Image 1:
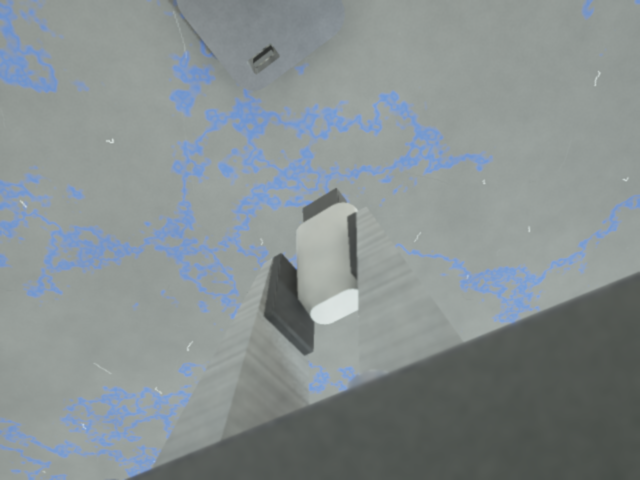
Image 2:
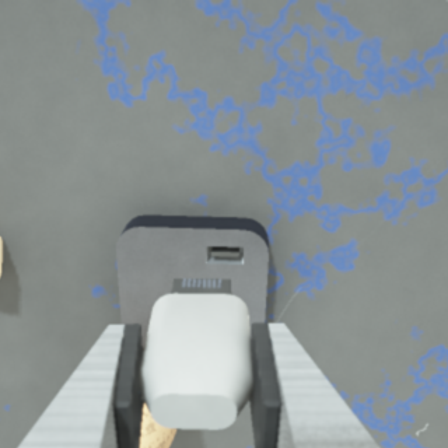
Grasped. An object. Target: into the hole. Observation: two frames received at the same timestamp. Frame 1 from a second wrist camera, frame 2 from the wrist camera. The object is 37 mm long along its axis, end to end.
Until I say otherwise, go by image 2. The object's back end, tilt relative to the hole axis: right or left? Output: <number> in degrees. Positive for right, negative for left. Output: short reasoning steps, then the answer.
Tip at [202, 290]
30 mm back along its center line: [195, 381]
If it were straight, that would be at [183, 381]
The difference has a component of 12.0 px right
At about 6.83 px/mm, that's 12.0 / 6.83 = 1.8 mm
Its back end leans asin(1.8 / 30) = 3° that way, so its tip points left
=> 3
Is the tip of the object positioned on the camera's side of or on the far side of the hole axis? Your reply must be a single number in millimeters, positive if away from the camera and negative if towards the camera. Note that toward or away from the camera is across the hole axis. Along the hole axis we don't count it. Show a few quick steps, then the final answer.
Image 2: tip at [202, 290], hole at [224, 255]
Image 1: tip at [324, 204], hole at [263, 59]
Let g be the gap along the axis, d the offset away from image 2's camera, and s the offset to the right in image 2
s ≈ -3.9 mm
In image 2 it looks 7.0 mm out along the axis: 0.4 g + 0.92 d + 0.02 s = 7.0
In image 1 it looks 35.1 mm out along the axis: 0.22 g - 0.86 d + 0.45 s = 35.1
Solving: g = 73.2 mm, d = -24.1 mm
=> -24.1
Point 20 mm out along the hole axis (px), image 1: [263, 73]
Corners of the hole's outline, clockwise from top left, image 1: [245, 61], [270, 42], [280, 56], [255, 75]
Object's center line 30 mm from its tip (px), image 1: [334, 281]
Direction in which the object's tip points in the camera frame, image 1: [-0.07, -0.60, 0.80]
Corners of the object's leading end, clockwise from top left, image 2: [173, 277], [231, 278], [230, 302], [173, 302]
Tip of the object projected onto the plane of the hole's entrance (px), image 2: [225, 178]
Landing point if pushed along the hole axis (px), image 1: [302, 110]
